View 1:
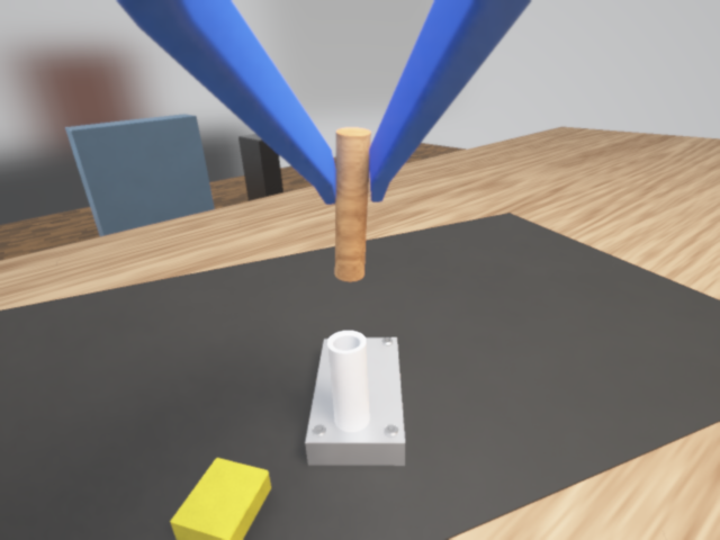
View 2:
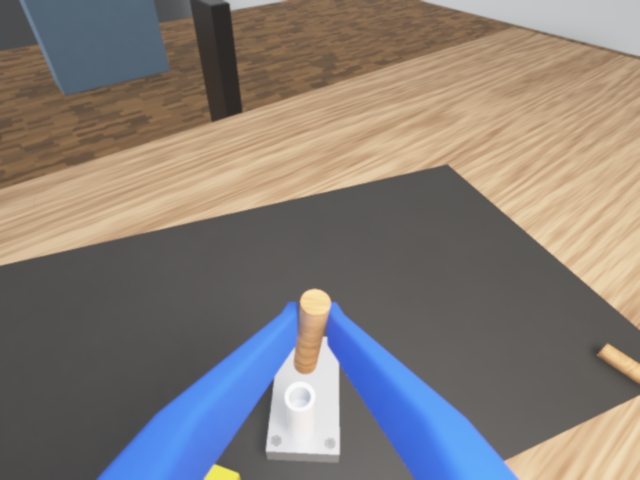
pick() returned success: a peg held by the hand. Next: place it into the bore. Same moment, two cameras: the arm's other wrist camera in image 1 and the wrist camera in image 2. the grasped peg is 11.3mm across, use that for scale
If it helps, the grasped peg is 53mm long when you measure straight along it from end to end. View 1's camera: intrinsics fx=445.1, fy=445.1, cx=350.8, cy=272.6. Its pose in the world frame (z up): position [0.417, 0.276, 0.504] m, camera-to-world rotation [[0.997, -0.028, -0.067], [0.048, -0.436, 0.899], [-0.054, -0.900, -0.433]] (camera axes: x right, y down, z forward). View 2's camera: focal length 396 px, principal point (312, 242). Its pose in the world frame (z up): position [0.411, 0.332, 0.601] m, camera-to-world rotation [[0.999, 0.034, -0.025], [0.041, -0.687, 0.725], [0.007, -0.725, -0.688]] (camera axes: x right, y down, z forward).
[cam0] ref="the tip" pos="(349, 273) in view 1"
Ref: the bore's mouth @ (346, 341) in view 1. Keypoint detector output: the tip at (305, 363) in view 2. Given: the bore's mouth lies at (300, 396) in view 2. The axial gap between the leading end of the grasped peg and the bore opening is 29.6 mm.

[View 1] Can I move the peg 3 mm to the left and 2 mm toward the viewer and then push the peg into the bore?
No. Swing the peg's top 4 degrees to the left and 6 degrees away from the viewer, pivoting on its tip. Then make that move, and push it straight in.
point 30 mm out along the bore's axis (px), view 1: (342, 275)
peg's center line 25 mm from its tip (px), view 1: (351, 213)
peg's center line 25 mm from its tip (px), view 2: (309, 338)
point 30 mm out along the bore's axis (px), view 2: (299, 367)
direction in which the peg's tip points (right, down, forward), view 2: [-0.09, 0.66, 0.75]
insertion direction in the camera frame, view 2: [-0.01, 0.73, 0.69]
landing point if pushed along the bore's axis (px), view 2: (305, 392)
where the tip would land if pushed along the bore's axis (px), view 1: (353, 338)
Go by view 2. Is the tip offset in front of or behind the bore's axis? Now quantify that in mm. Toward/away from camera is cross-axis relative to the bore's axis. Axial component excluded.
behind, 2 mm
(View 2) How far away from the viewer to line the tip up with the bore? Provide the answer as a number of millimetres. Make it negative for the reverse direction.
-2
